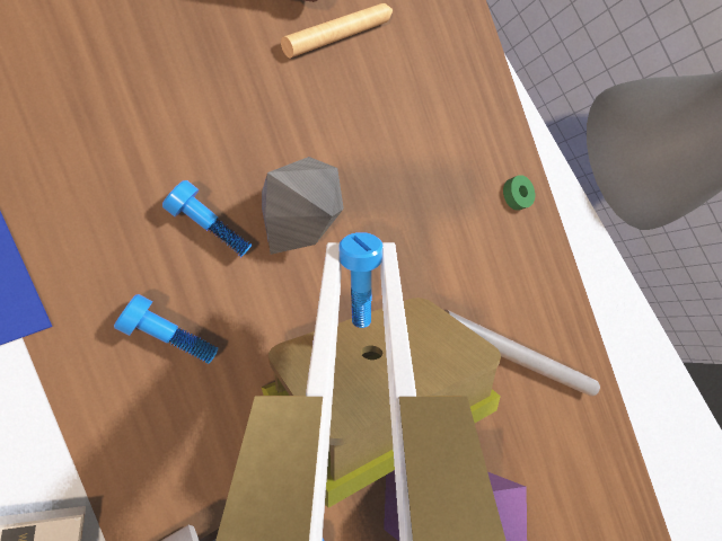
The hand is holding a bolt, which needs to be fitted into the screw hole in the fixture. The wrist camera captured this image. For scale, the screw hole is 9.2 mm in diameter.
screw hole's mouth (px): (371, 352)
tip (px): (361, 321)
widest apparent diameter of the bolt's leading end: 19 px
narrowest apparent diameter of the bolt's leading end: 14 px
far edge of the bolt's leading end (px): (361, 314)
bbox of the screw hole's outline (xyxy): [360, 345, 382, 359]
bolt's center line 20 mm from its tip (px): (361, 283)
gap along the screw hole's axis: 13 mm
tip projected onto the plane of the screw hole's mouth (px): (360, 347)
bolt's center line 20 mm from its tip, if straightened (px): (363, 278)
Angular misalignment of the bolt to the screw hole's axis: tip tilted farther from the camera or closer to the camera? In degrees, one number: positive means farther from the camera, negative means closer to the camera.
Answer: +10.0
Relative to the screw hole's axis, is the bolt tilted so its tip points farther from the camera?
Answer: yes
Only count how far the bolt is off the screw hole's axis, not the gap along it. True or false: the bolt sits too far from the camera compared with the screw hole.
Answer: True
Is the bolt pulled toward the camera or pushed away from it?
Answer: pushed
